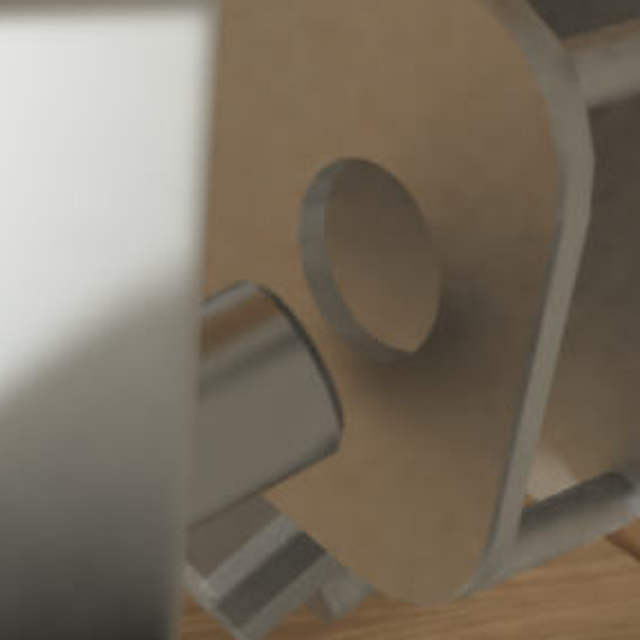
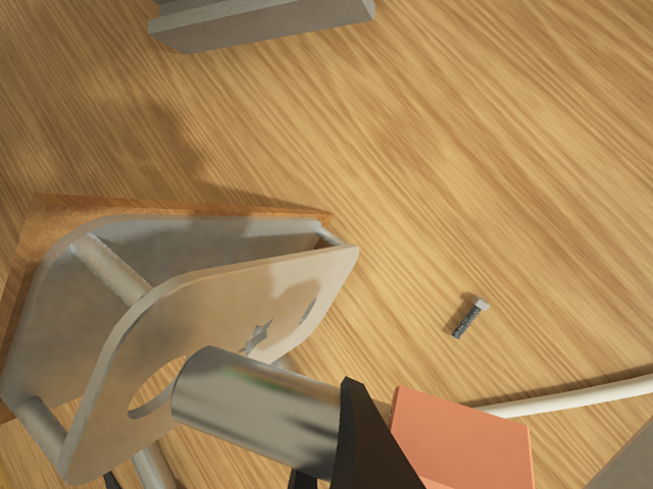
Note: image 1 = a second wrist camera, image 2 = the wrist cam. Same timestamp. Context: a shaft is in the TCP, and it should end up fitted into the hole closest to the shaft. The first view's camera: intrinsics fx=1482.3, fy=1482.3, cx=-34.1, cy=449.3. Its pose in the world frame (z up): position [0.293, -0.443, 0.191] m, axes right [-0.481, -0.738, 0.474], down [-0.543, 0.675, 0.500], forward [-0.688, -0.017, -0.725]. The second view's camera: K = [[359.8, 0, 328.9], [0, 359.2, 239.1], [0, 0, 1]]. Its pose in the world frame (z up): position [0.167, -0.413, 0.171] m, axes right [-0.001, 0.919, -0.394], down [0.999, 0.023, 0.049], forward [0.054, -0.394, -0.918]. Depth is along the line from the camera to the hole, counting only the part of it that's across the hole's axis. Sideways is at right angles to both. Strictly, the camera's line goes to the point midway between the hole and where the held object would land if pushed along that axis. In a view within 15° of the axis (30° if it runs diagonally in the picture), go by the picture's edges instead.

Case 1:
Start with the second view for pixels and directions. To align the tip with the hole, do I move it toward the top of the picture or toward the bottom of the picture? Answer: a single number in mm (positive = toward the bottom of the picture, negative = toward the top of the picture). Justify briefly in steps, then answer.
Tip at [192, 381], hole at [163, 386]
Gap along the axis ≈ 6.3 mm
Pushed straight in, it lands at [173, 362]
Its miss has a component of 24.4 px toward the top of the picture
Scale that way ≈ 5.2 px/mm
Offset = 24.4 / 5.2 = 4.7 mm
Answer: 4.7
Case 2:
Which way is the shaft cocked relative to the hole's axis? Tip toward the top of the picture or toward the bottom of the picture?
Down
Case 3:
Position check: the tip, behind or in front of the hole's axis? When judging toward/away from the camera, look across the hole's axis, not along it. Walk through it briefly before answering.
The second view: tip at [192, 381], hole at [163, 386]
The first view: tip at [296, 361], hole at [365, 260]
Let g be the gap along the axis, d the offset away from the second view's camera, and s the offset downward in the second view
s ≈ -4.7 mm
In the second view it looks 3.6 mm out along the axis: 0.92 g + 0.39 d + 0.01 s = 3.6
In the first view it looks 6.0 mm across the axis (down is positive): -0.99 d - 0.11 s = 6.0
Solving: g = 6.3 mm, d = -5.5 mm
Answer: In front
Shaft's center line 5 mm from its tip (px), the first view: [242, 390]
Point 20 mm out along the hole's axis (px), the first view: [156, 329]
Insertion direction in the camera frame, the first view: [0.88, -0.30, 0.37]
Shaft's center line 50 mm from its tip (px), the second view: [429, 467]
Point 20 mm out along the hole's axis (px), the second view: [225, 449]
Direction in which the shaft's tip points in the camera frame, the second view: [-0.95, -0.22, 0.24]
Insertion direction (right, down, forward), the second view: [-0.79, -0.53, 0.31]
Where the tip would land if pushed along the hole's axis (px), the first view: [357, 340]
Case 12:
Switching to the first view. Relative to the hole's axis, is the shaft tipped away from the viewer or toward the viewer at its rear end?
Away
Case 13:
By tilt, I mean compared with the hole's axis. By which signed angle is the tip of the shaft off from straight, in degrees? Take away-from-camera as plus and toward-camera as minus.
-18°
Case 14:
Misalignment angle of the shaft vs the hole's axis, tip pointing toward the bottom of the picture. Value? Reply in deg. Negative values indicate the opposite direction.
-10
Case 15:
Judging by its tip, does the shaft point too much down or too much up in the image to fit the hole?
up
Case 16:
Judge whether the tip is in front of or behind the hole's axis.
Behind
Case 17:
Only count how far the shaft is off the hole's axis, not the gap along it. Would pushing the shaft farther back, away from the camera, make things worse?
Yes
